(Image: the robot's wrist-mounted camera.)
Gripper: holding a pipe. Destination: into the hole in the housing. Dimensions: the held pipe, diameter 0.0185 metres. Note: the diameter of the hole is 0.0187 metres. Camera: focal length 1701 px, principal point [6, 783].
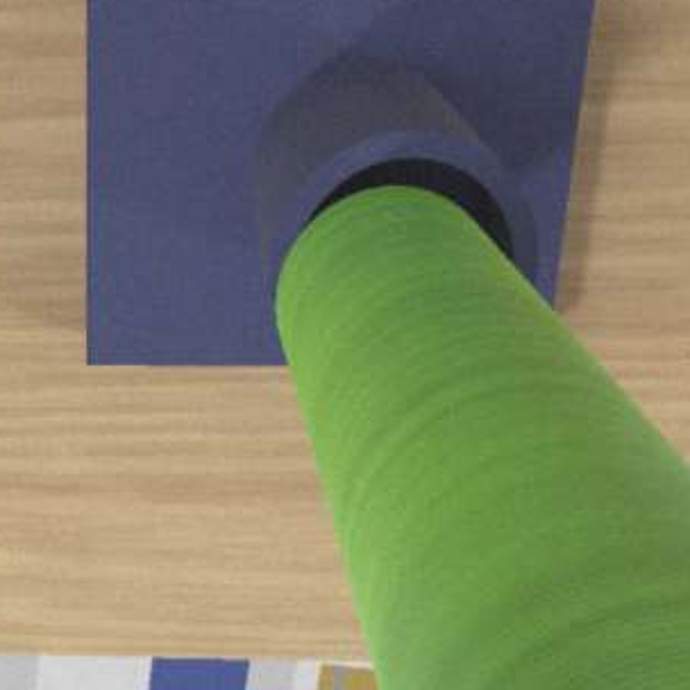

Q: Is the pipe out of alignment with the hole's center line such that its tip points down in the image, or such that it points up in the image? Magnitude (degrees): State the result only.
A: Down, 1°

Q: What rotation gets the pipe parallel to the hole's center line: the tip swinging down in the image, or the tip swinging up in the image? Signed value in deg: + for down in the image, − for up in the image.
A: -1

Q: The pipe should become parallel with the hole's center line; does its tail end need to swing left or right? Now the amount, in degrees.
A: Left, 1°

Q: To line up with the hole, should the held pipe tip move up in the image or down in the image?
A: Up

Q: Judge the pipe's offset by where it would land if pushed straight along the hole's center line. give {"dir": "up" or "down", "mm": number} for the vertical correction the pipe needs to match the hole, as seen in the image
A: {"dir": "up", "mm": 1.6}

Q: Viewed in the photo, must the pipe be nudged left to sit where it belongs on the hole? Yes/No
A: No

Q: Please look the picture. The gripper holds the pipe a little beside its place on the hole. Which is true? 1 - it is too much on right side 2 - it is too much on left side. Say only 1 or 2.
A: 2
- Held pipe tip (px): [385, 299]
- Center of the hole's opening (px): [401, 271]
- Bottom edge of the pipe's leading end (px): [374, 406]
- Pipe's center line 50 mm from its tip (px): [490, 495]
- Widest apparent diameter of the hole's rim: 231 px
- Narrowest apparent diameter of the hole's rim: 210 px
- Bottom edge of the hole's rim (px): [389, 378]
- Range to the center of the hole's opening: 15.6 cm

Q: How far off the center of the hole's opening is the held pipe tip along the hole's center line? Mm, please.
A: Hard to tell when looking along the axis: about 0 to 15 mm. A side view would help.
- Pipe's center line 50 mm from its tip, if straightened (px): [466, 508]
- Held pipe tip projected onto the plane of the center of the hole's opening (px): [382, 290]
